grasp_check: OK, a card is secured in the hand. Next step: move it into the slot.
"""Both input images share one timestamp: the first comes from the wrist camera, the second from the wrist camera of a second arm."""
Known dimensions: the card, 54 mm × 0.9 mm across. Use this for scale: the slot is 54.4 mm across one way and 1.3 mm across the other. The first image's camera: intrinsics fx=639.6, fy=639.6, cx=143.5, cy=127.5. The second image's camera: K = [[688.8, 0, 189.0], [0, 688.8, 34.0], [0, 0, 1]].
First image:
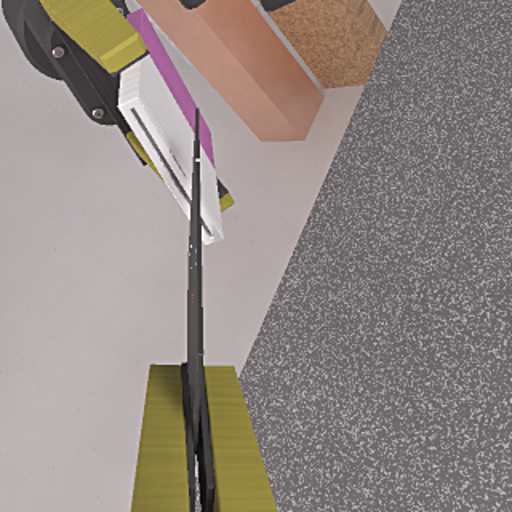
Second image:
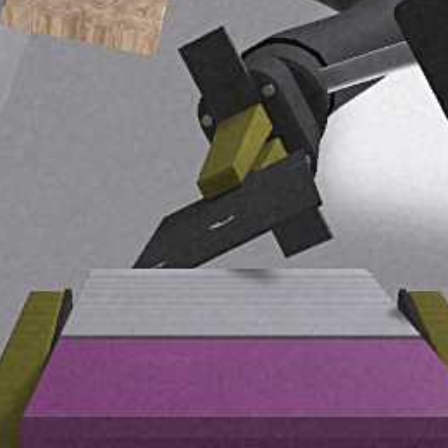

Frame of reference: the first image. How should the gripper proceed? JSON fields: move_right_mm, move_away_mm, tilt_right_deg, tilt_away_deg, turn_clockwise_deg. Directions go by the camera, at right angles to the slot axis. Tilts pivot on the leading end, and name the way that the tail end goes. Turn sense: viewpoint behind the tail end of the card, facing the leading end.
{"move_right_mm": -5.2, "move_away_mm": -1.0, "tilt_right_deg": 2, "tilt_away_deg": 6, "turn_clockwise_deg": -27}
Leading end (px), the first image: (193,189)
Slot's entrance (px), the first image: (174,178)
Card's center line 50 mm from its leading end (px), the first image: (193,314)
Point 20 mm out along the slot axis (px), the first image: (176,223)
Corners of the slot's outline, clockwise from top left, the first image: (131,113), (135,111), (211,234), (208,236)
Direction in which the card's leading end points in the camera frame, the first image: [0.07, -0.47, 0.88]
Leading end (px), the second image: (213,256)
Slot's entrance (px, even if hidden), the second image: (228,283)
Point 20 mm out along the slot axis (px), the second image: (223,256)
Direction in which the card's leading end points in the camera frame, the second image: [-0.11, -0.03, -0.99]
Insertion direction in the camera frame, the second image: [0.00, -0.03, -1.00]
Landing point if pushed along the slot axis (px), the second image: (214,263)
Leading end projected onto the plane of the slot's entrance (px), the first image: (192,179)

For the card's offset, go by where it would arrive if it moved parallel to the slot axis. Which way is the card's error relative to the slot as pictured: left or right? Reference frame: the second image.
Left
